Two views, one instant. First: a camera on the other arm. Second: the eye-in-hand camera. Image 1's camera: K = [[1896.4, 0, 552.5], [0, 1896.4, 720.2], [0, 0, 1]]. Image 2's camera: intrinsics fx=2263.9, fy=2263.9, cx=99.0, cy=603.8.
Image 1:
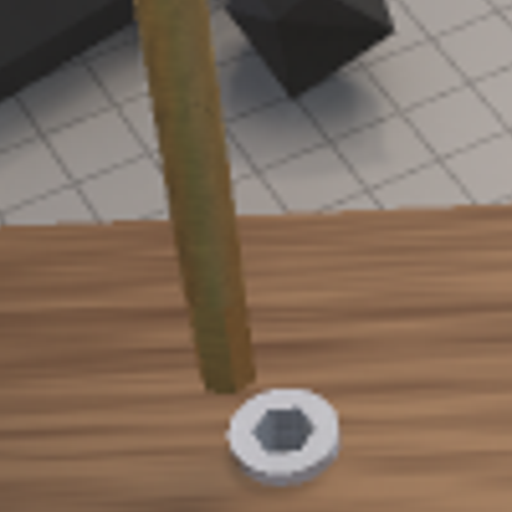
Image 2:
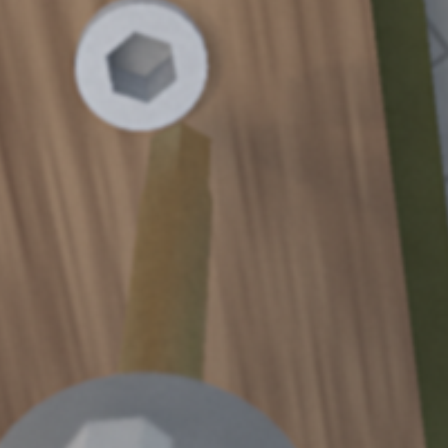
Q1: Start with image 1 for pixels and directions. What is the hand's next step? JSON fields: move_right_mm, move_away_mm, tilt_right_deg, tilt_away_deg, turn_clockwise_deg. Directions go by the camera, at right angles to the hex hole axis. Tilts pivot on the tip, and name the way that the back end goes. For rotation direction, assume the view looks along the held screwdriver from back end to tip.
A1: {"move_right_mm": 3.8, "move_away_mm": 1.3, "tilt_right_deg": -3, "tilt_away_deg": -4, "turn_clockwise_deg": -11}
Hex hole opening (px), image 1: [283, 430]
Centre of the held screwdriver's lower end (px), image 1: [227, 378]
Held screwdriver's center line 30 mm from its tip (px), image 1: [182, 79]
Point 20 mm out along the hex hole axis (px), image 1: [250, 271]
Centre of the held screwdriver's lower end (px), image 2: [180, 153]
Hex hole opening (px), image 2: [141, 67]
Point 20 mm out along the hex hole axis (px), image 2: [151, 170]
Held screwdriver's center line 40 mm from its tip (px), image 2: [159, 394]
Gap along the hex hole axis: 9.5 mm
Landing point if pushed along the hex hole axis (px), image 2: [174, 105]
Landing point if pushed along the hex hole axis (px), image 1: [244, 449]
